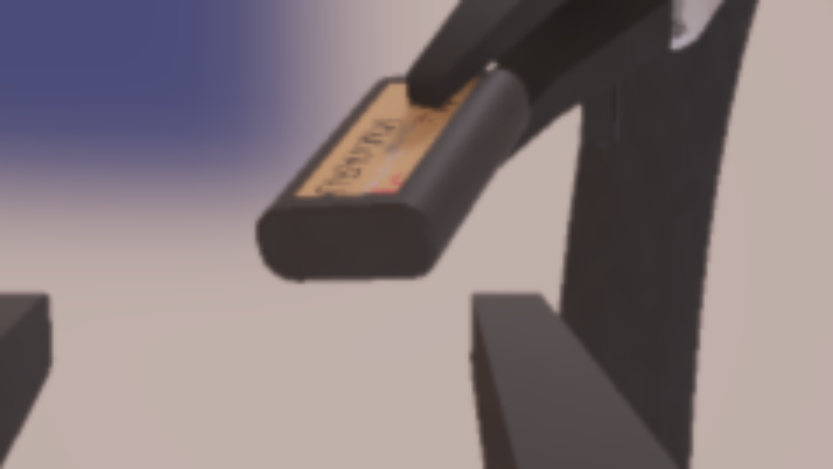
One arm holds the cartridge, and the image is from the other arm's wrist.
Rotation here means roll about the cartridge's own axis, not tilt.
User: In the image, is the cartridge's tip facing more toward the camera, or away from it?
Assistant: Toward

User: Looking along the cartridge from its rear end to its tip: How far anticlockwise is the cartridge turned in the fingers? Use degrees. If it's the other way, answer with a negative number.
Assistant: -9

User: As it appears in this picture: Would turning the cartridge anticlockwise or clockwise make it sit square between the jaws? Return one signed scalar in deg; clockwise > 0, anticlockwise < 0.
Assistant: 9
